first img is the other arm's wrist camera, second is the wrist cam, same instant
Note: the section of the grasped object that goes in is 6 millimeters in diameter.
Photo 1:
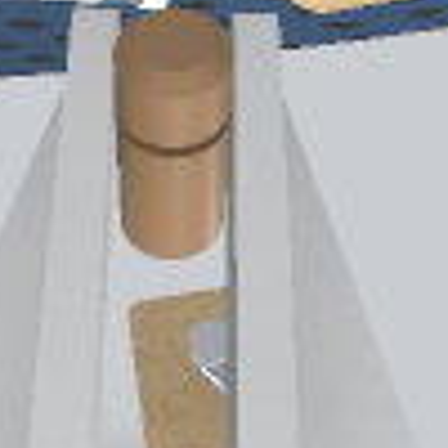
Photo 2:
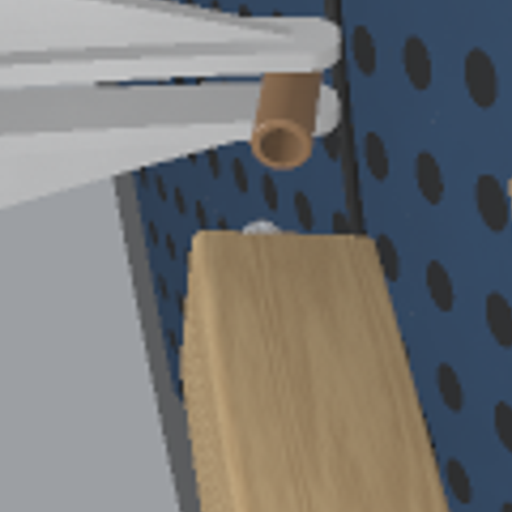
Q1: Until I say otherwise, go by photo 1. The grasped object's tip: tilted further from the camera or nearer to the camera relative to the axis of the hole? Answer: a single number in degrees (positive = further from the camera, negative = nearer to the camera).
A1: -13
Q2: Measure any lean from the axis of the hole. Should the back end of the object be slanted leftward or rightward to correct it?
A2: It should be slanted leftward.
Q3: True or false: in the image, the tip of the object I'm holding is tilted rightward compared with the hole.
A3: False
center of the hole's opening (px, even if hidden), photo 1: (171, 219)
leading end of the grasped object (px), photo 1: (211, 340)
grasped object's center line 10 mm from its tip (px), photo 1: (221, 359)
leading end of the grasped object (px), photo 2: (261, 236)
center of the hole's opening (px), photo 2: (281, 146)
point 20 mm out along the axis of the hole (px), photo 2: (267, 226)
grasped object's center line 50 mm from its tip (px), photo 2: (312, 486)
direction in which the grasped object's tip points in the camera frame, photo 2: [-0.19, -0.57, 0.80]
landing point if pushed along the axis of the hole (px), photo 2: (280, 122)
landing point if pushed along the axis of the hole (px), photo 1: (220, 220)
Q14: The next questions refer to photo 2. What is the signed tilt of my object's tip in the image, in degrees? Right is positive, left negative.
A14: -11°
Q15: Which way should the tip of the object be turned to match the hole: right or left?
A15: Right
